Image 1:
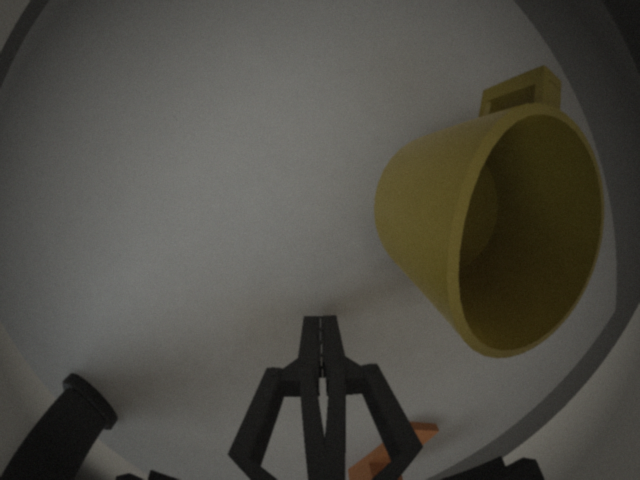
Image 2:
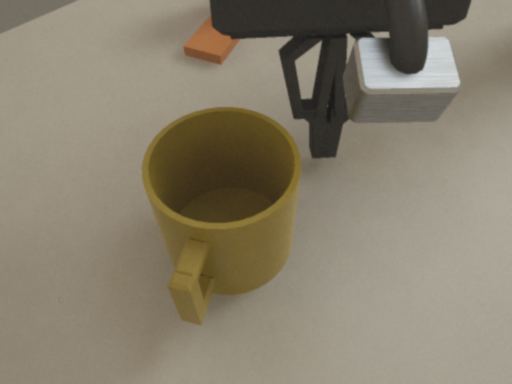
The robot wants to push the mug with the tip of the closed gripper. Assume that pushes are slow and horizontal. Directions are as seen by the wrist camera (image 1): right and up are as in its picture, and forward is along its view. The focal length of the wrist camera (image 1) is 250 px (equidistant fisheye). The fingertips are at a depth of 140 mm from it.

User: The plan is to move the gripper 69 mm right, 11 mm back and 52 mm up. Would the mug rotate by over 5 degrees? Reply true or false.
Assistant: true

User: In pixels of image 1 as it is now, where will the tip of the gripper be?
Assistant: [443, 236]

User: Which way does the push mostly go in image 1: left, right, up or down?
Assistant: right

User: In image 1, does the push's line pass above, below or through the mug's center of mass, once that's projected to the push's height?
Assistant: Below it

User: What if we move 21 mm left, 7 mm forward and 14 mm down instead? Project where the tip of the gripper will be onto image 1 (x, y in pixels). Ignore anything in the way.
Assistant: [286, 341]
